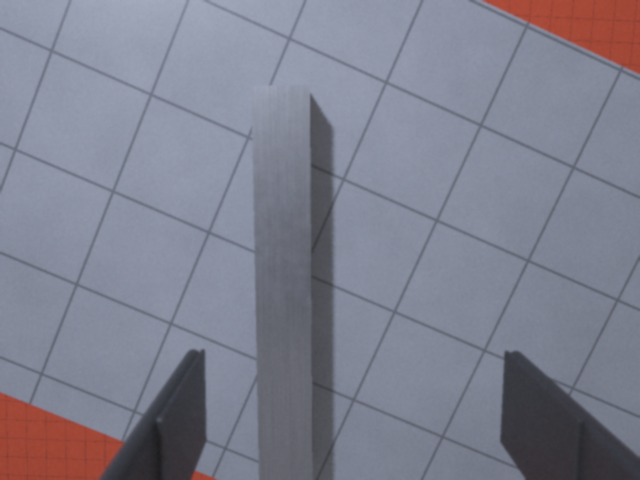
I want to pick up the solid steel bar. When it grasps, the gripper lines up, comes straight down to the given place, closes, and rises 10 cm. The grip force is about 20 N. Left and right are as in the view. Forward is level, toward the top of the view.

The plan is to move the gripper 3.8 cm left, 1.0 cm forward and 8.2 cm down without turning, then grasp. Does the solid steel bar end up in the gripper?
Yes

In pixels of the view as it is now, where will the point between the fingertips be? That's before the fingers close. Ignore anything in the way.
(240, 286)

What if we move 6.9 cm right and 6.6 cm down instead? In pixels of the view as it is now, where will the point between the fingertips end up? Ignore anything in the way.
(532, 322)

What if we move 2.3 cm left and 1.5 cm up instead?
(255, 424)

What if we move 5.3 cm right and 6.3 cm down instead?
(491, 325)

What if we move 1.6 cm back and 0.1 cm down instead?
(353, 454)

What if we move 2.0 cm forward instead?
(355, 316)

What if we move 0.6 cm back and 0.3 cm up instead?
(354, 423)

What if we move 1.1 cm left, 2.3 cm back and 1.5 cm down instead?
(311, 453)
